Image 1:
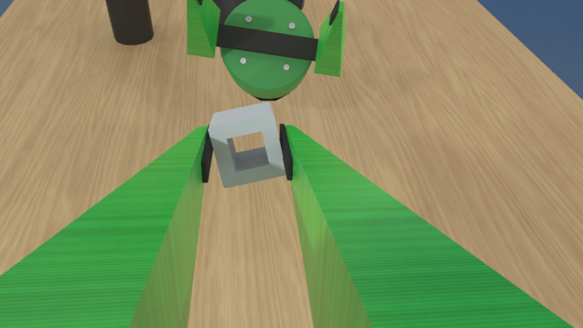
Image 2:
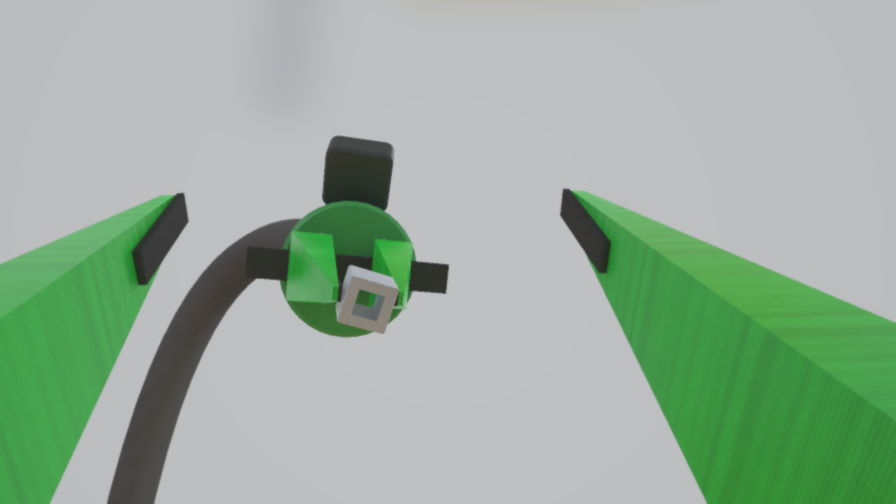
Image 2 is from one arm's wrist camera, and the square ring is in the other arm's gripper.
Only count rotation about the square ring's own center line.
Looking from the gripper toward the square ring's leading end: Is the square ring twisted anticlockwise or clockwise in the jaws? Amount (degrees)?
Anticlockwise, 12°

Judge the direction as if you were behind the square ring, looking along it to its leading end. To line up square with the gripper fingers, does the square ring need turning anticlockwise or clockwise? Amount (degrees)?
Clockwise, 12°

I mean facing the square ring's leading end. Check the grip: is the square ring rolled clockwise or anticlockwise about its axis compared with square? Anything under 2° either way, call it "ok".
Clockwise
